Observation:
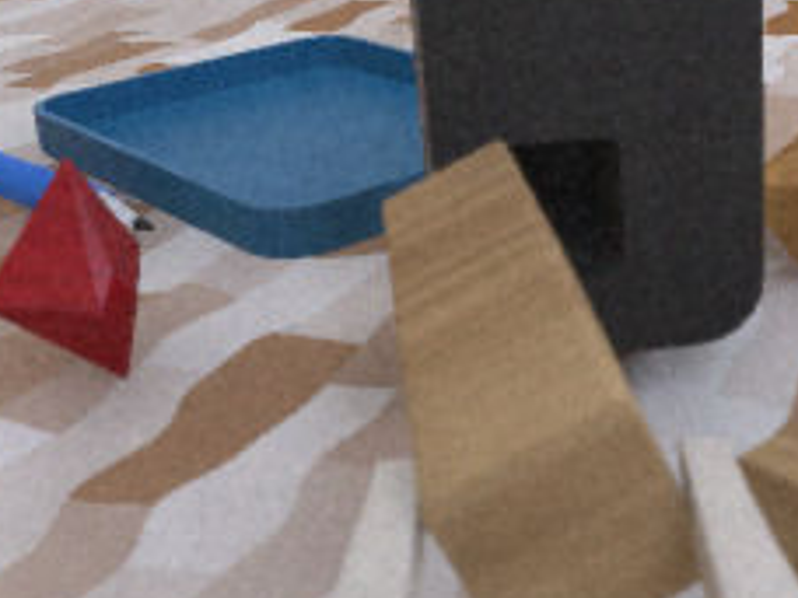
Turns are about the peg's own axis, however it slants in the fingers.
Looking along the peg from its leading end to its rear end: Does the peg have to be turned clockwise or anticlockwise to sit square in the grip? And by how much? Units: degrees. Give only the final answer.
anticlockwise, 24°
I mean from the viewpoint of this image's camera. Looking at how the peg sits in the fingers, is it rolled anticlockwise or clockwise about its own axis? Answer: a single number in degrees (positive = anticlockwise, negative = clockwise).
24
